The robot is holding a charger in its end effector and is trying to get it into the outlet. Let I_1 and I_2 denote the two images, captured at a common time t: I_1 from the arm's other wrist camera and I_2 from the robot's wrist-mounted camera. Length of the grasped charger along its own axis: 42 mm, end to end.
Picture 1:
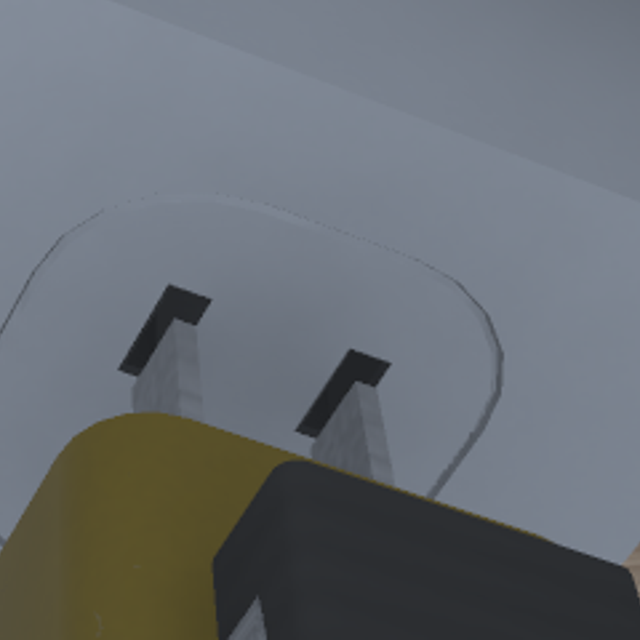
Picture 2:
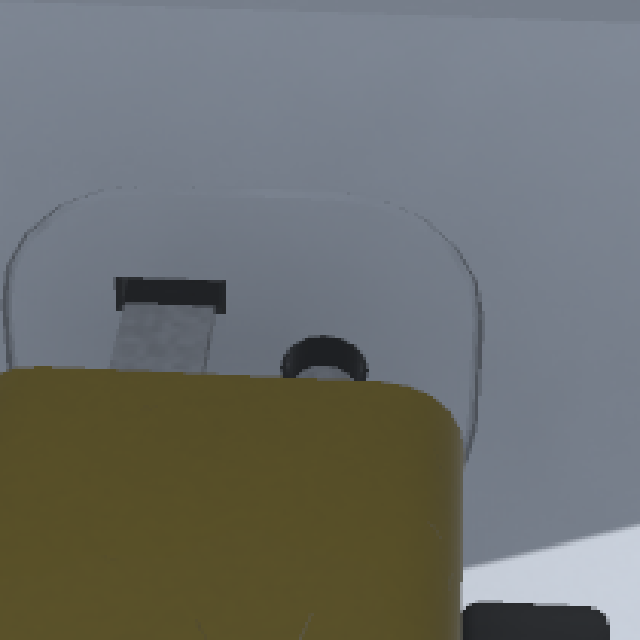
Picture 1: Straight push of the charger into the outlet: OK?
Yes. It's lined up and straight, so slide it straight in.
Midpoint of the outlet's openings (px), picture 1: [219, 420]
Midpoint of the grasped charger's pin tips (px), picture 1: [218, 438]
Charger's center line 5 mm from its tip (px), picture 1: [223, 496]
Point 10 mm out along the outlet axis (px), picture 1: [226, 537]
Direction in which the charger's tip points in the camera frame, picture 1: [0.00, -0.49, 0.87]
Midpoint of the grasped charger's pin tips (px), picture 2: [243, 382]
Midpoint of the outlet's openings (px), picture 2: [243, 366]
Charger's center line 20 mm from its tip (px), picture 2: [209, 594]
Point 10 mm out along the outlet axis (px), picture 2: [229, 466]
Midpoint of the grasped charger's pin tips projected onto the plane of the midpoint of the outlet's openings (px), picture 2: [245, 367]
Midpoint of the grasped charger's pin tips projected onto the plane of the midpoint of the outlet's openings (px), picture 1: [217, 421]
